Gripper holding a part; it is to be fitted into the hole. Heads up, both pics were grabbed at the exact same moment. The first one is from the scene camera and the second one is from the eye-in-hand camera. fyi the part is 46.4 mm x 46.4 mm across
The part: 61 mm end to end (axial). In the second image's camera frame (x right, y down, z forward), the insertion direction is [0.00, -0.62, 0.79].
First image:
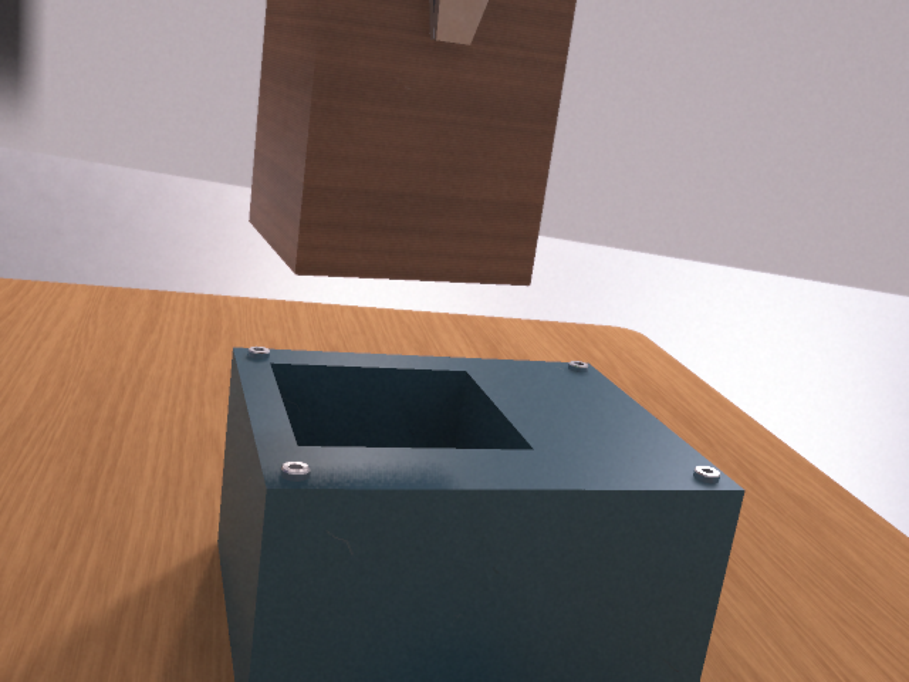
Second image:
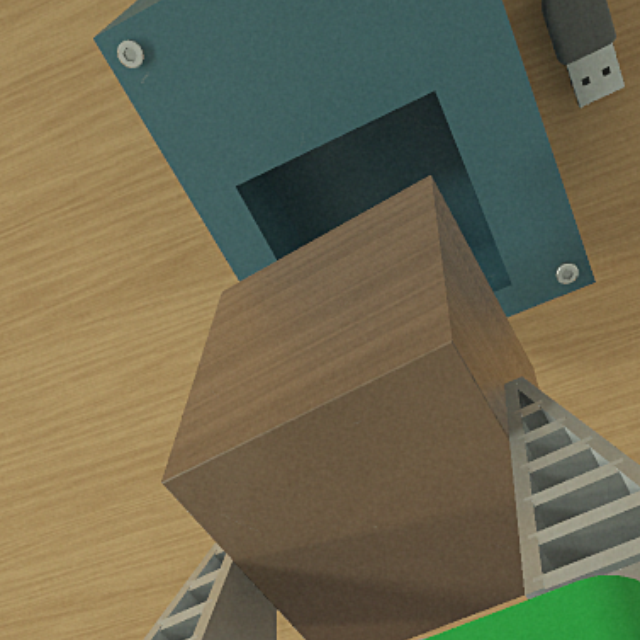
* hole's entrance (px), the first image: [393, 403]
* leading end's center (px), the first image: [381, 252]
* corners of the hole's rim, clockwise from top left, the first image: [270, 363], [466, 371], [534, 449], [297, 446]
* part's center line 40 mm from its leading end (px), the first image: [405, 51]
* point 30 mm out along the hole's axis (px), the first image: [410, 267]
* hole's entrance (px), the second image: [378, 237]
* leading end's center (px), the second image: [382, 330]
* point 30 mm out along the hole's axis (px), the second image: [378, 297]
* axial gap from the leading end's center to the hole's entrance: 32 mm
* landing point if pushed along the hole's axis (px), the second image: [382, 263]
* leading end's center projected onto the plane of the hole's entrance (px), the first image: [364, 399]
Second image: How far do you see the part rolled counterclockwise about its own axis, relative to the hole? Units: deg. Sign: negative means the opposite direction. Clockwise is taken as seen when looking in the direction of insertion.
+5
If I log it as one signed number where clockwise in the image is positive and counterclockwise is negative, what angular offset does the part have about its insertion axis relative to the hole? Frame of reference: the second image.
-5°
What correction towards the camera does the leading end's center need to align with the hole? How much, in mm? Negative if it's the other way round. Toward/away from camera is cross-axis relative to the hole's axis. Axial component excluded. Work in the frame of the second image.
+6
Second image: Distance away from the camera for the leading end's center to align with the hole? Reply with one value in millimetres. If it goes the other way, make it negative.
-6
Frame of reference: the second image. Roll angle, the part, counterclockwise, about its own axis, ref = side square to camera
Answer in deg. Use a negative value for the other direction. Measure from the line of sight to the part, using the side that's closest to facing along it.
+29
